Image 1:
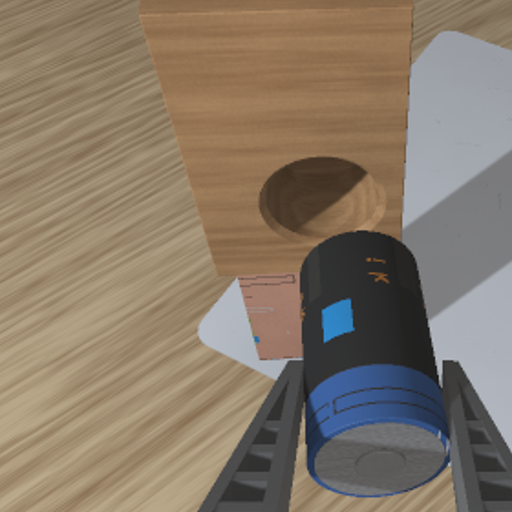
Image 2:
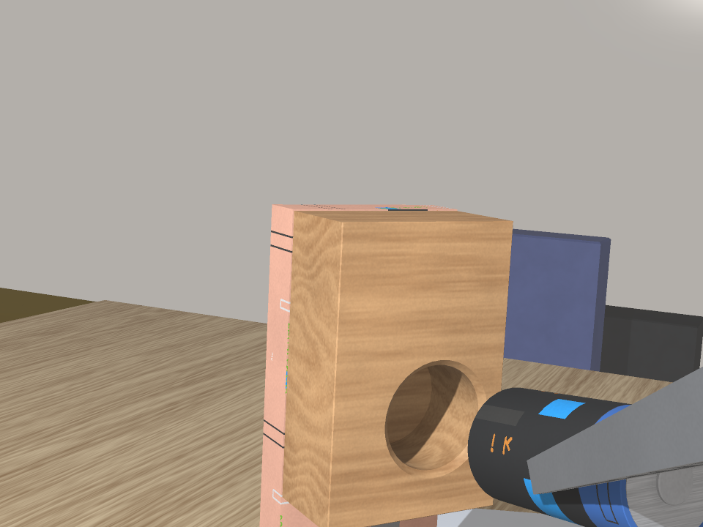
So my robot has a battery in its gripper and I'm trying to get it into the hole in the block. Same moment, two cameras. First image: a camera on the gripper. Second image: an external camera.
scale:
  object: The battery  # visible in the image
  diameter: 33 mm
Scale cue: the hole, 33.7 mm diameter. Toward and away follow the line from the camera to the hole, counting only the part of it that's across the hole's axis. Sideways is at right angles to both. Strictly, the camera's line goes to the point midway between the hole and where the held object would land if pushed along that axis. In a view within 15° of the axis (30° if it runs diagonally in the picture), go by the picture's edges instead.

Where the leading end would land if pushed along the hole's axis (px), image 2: (460,418)
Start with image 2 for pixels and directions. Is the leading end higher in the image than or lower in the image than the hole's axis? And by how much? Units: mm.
3.5 mm higher
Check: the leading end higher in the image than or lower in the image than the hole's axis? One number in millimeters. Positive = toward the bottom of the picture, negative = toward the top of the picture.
-3.5
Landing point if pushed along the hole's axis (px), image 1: (352,204)
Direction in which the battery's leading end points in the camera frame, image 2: [-0.49, 0.01, 0.87]
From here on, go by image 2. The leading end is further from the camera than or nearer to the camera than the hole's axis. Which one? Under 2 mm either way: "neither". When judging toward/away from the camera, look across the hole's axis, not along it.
Further
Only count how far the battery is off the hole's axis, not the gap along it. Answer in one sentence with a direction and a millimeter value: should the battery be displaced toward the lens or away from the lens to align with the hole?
It should be displaced 7.9 mm toward the lens.
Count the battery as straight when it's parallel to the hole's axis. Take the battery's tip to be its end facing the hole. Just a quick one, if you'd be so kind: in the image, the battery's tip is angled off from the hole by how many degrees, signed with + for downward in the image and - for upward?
+8°
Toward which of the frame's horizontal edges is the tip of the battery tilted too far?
Toward the bottom edge
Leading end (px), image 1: (359,276)
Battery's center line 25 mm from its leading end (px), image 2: (571,457)
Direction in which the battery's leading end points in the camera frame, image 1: [-0.12, -0.77, 0.63]
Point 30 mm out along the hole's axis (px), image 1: (328,285)
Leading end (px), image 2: (513,444)
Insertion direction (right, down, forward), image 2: [-0.48, -0.15, 0.87]
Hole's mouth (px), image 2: (437,419)
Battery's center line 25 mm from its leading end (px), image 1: (366,342)
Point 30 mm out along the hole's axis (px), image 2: (495,449)
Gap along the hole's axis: 26.9 mm
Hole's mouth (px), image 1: (323,204)
